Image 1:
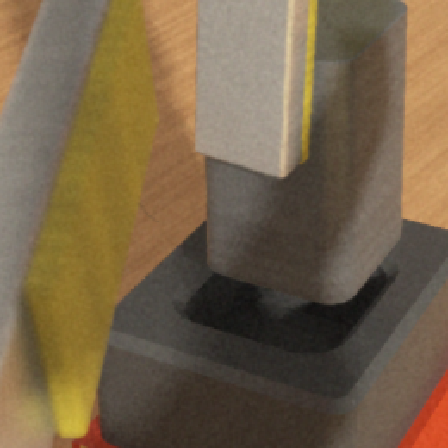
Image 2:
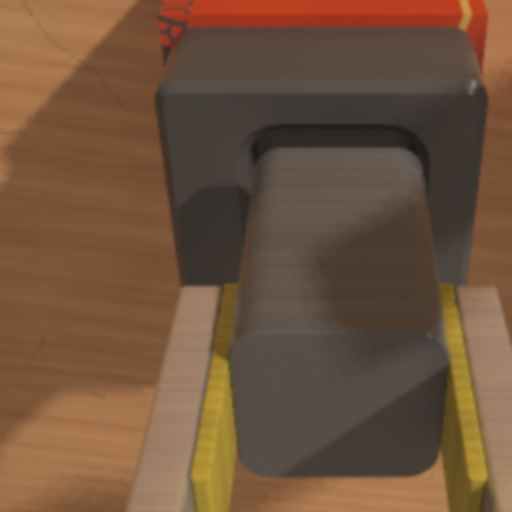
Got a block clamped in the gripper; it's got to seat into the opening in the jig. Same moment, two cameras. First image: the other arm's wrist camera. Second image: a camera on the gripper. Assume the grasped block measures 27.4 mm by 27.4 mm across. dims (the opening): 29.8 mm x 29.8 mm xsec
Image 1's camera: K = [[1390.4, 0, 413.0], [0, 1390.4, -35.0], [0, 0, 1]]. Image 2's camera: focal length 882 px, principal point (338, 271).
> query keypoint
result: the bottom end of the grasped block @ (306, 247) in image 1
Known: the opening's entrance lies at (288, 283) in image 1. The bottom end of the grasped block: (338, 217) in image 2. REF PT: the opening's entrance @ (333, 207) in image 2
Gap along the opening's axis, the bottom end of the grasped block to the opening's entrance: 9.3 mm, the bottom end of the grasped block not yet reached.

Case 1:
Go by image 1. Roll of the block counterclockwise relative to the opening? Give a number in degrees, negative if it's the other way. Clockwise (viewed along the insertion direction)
0

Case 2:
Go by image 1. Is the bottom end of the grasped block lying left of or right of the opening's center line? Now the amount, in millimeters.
3.3 mm right

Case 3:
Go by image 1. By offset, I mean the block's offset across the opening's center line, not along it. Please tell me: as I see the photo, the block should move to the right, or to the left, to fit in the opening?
To the left

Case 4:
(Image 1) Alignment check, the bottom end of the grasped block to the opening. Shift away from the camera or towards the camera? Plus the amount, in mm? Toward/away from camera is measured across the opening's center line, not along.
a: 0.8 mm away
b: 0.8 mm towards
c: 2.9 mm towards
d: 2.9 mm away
d
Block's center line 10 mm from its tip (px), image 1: (306, 197)
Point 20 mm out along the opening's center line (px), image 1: (286, 186)
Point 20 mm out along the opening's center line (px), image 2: (332, 276)
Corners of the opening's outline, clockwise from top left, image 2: (245, 134), (420, 134), (411, 272), (255, 272)
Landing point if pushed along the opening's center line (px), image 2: (338, 187)
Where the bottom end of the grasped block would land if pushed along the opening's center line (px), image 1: (306, 292)
